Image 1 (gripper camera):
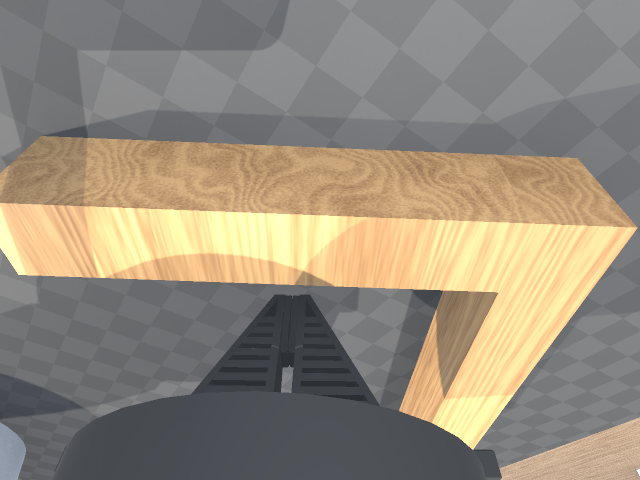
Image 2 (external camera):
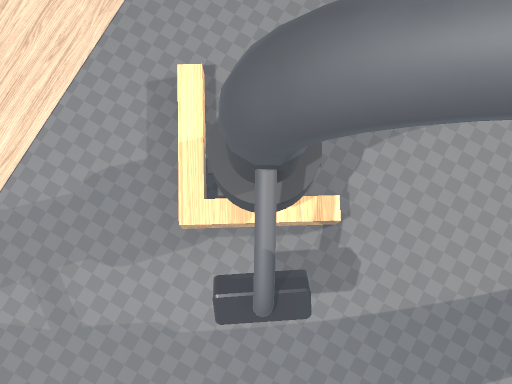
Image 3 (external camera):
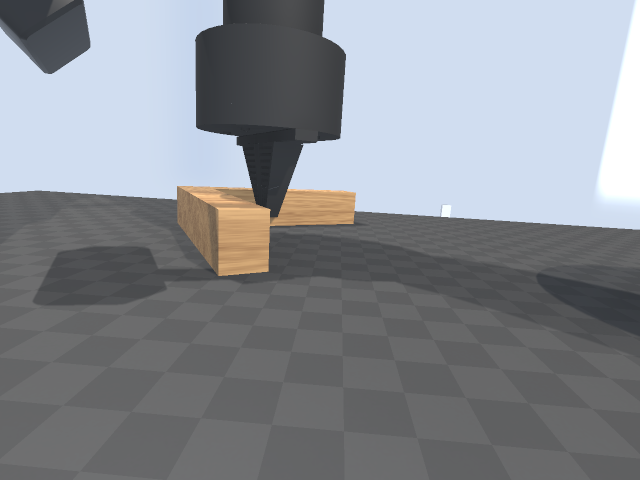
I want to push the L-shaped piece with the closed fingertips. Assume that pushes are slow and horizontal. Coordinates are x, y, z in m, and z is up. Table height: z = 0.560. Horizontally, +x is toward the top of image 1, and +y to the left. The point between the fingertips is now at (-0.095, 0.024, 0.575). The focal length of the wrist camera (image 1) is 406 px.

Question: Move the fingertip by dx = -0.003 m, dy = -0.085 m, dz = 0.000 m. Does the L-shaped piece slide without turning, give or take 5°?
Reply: Yes

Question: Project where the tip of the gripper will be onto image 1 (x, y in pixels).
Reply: (574, 312)

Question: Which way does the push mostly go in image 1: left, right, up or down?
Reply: right

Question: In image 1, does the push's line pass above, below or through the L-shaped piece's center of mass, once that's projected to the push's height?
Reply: Through it
